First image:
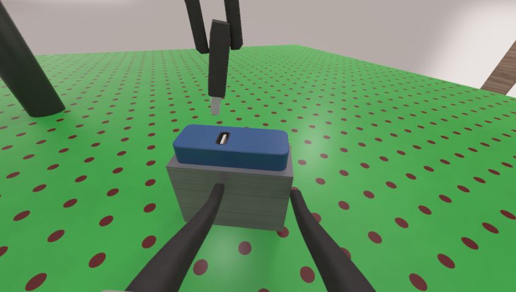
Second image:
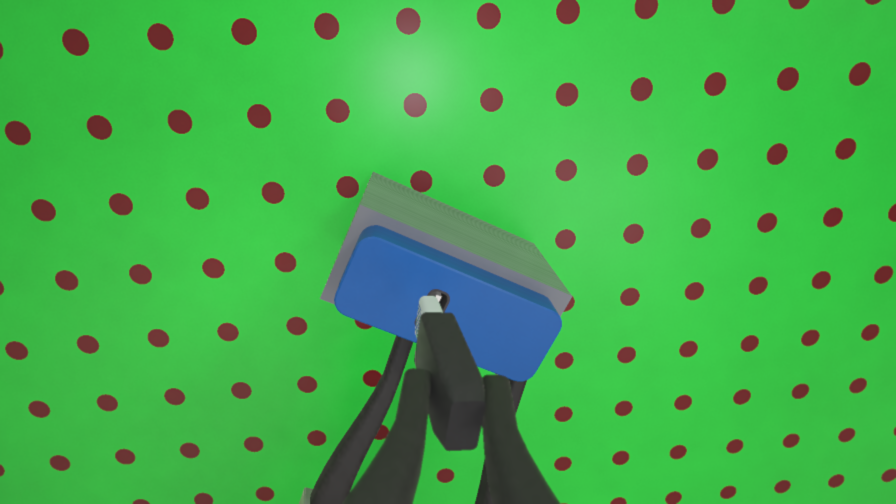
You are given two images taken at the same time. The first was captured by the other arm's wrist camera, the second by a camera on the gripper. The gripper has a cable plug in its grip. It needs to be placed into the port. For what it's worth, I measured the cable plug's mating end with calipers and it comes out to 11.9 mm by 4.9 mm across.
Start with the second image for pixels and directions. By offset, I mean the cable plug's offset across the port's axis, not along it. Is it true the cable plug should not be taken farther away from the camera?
No
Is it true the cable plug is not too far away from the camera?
Yes
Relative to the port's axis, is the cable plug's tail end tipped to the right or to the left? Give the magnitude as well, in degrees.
Right, 8°
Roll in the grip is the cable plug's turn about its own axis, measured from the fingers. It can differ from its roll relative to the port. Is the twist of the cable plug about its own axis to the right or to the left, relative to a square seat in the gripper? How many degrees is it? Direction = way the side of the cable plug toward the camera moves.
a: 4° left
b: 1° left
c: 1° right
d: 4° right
d
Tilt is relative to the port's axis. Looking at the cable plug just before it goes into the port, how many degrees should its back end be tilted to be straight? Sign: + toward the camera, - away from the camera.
+5°
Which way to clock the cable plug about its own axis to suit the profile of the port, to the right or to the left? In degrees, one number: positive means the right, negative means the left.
17
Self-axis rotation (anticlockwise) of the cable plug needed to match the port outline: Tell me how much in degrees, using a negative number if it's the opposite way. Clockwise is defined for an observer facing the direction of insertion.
-17
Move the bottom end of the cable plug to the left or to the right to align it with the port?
Right
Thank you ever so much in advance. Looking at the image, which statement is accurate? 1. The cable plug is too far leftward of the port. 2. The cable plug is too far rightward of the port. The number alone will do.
1
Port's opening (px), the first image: [223, 137]
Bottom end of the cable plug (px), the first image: [215, 109]
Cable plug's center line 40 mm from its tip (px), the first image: [220, 26]
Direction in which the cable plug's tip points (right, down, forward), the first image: [-0.18, 0.79, 0.59]
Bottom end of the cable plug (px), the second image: [426, 316]
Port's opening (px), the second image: [432, 310]
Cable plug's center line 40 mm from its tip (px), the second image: [462, 420]
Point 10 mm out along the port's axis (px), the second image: [433, 326]
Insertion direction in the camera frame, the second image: [-0.07, -0.33, 0.94]
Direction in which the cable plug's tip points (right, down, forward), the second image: [-0.21, -0.39, 0.90]
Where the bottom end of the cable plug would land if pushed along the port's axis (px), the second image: [424, 292]
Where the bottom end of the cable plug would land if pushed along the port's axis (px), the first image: [217, 133]
